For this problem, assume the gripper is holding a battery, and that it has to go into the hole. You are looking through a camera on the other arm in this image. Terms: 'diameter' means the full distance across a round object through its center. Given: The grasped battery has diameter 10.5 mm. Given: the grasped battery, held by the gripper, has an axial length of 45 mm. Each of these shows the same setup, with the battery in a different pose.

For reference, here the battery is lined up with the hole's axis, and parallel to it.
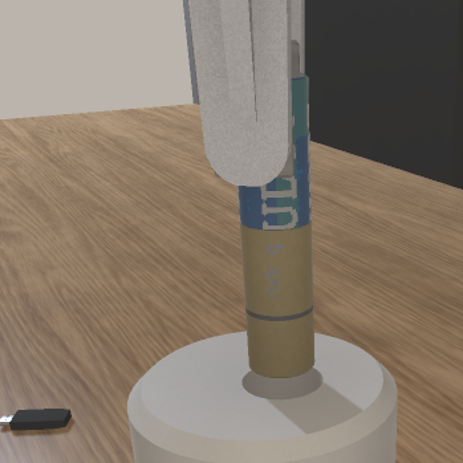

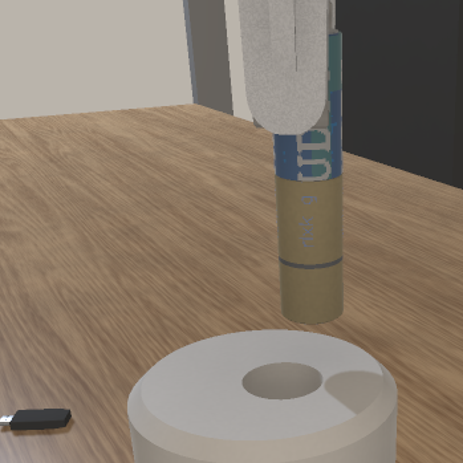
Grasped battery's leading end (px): (312, 312)
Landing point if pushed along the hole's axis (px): (313, 354)
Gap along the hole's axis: 7.9 mm

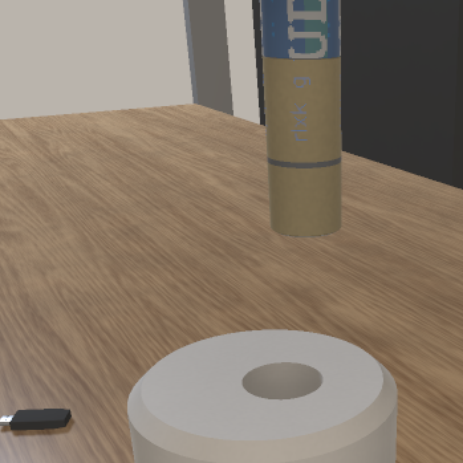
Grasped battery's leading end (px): (306, 228)
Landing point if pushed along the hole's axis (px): (310, 380)
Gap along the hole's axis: 25.4 mm

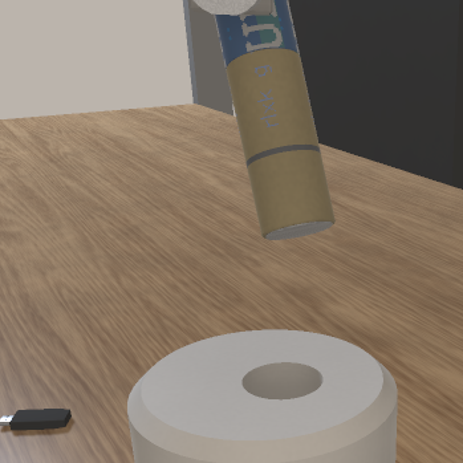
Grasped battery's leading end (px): (299, 231)
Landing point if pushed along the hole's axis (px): (304, 398)
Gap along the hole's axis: 26.6 mm

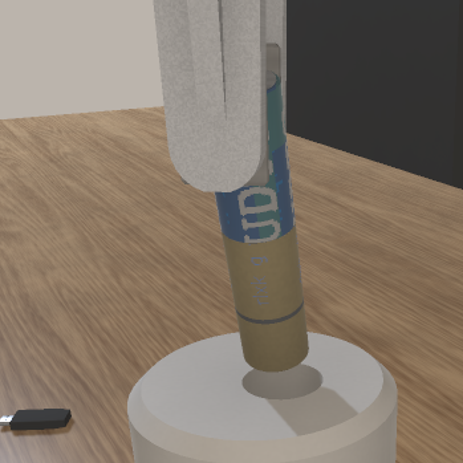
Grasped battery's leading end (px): (276, 352)
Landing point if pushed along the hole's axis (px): (277, 376)
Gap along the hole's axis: 4.4 mm

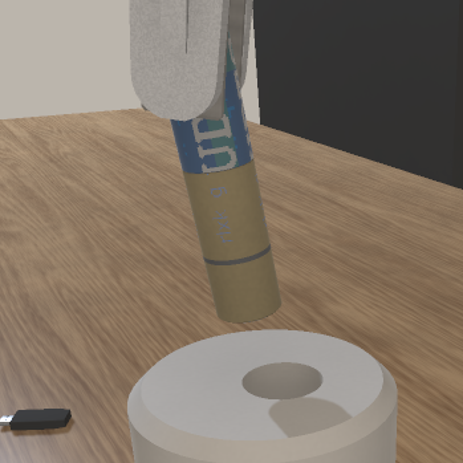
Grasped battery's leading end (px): (249, 309)
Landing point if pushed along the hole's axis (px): (253, 368)
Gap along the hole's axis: 10.6 mm

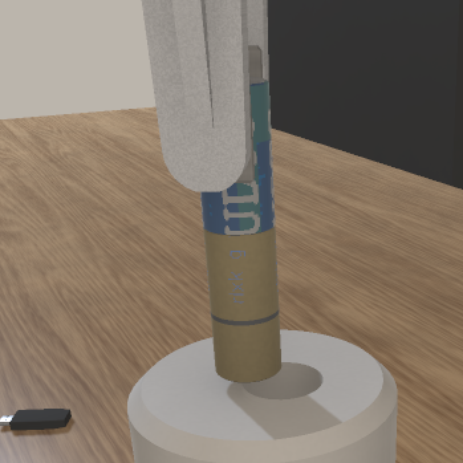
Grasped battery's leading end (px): (248, 369)
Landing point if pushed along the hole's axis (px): (249, 380)
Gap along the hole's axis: 2.0 mm

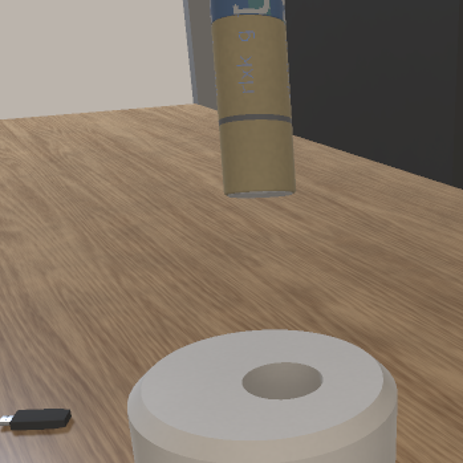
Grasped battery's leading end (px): (260, 195)
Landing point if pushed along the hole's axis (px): (269, 376)
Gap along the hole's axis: 29.8 mm
